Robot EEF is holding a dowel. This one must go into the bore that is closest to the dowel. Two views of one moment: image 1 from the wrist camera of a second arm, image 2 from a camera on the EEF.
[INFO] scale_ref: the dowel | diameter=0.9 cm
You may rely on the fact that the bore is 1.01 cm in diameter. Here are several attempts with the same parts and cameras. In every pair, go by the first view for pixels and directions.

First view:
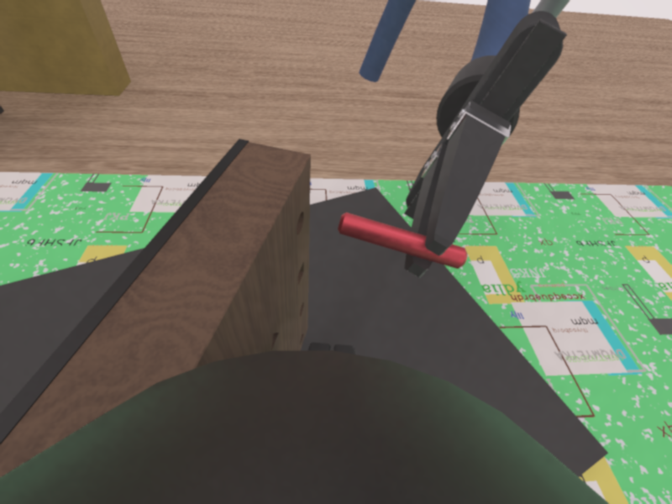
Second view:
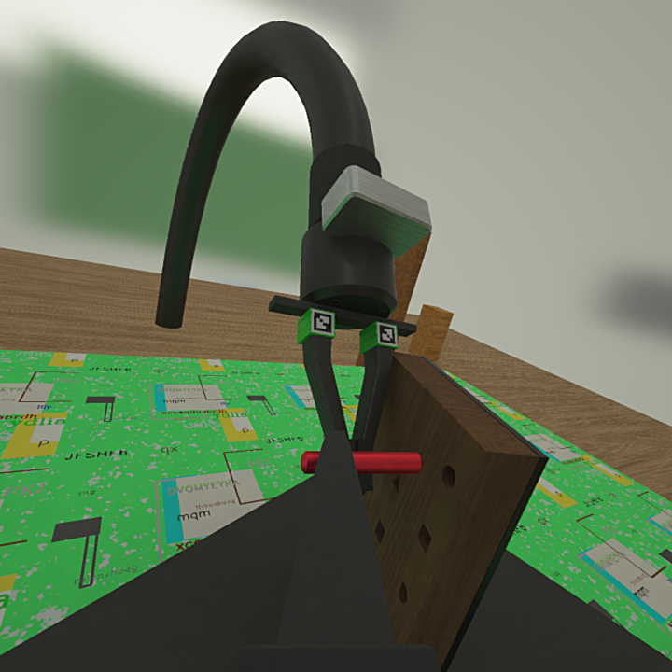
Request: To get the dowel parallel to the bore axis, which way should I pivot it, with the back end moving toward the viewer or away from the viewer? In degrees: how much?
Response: toward, 4.1°
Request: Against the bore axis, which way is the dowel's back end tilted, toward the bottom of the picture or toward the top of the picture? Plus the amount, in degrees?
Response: down, 4.0°
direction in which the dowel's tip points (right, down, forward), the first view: [-0.96, -0.29, 0.03]
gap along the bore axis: 0.0167 m

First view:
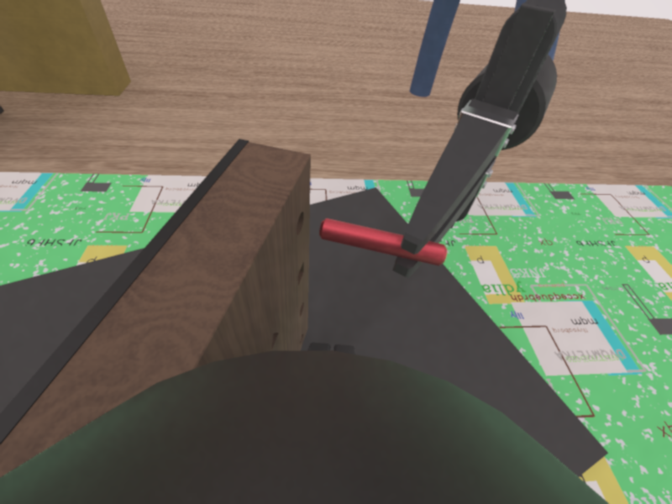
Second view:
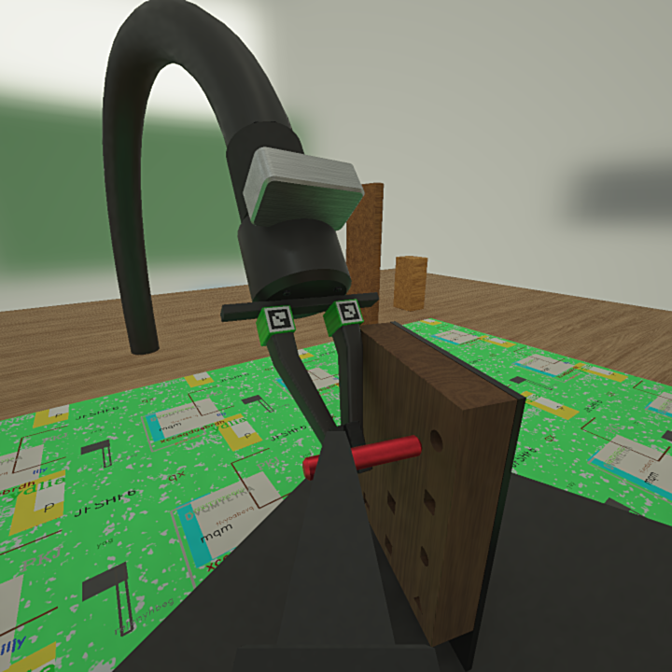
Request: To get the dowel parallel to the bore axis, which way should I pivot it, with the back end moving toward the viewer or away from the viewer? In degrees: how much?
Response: 0.0°
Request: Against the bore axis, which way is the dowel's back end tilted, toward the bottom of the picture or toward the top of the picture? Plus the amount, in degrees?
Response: 0.0°
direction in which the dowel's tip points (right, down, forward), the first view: [-0.97, -0.22, 0.10]
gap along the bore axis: 0.0091 m

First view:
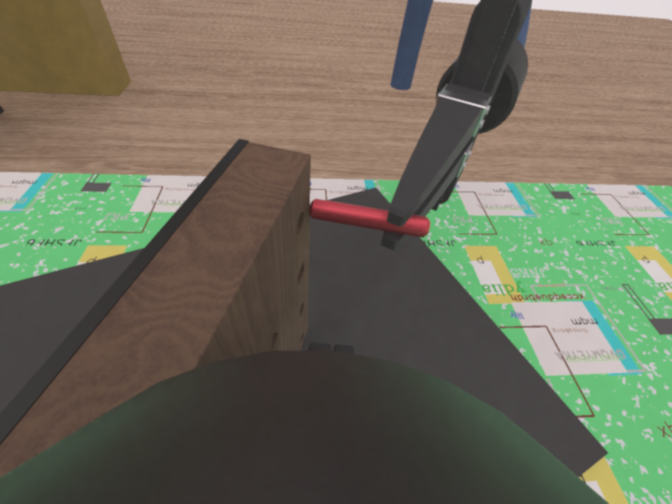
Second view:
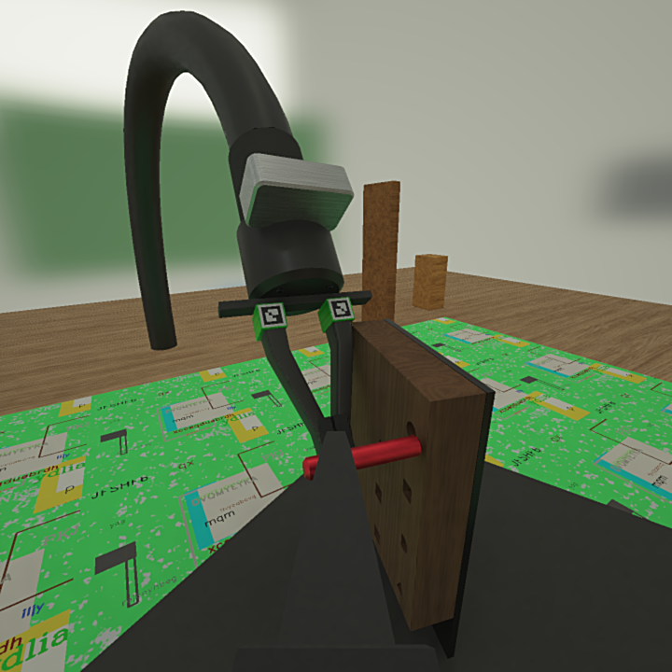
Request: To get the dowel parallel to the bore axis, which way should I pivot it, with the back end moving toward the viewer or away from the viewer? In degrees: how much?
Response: toward, 1.9°
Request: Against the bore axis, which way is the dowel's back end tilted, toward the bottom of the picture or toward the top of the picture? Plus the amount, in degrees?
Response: up, 2.8°
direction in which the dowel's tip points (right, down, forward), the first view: [-0.98, -0.18, 0.08]
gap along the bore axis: 0.0016 m
